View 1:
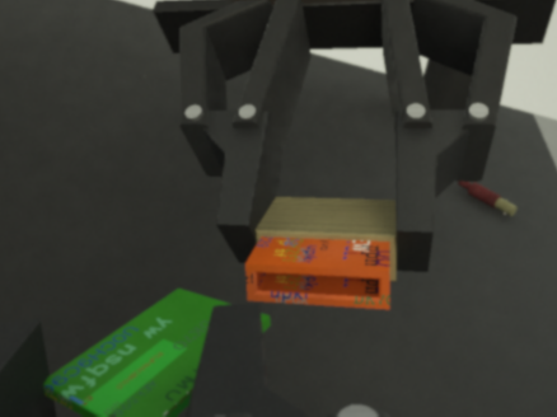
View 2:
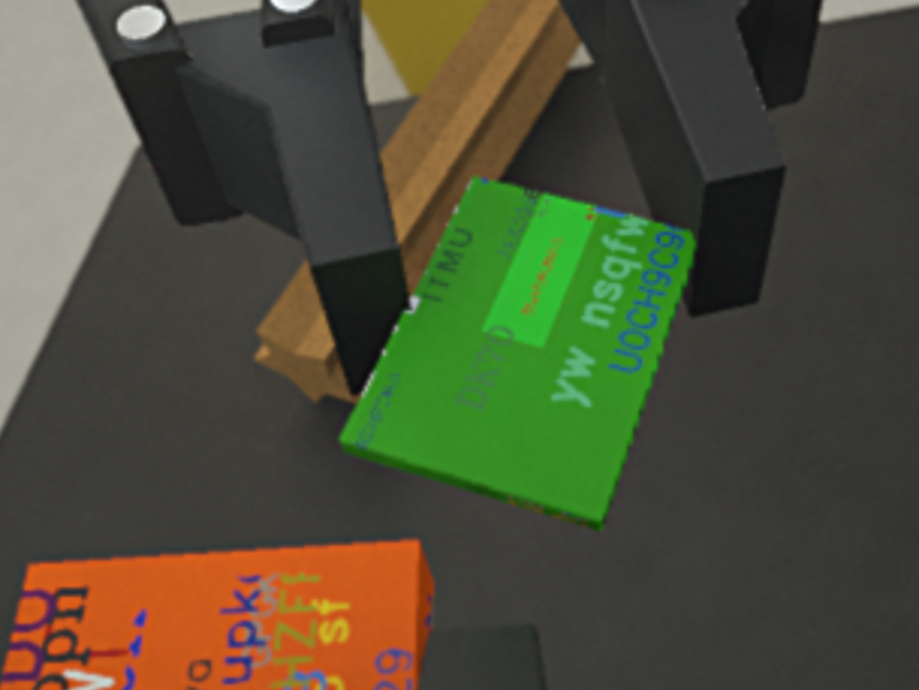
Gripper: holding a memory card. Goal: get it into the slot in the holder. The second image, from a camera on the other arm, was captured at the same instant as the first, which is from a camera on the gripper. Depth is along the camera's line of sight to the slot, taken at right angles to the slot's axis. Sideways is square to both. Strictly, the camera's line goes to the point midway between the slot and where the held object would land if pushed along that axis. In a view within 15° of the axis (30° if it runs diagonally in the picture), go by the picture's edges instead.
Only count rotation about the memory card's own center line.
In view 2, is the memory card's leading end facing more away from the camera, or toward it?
Toward

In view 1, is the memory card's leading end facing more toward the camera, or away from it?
Away
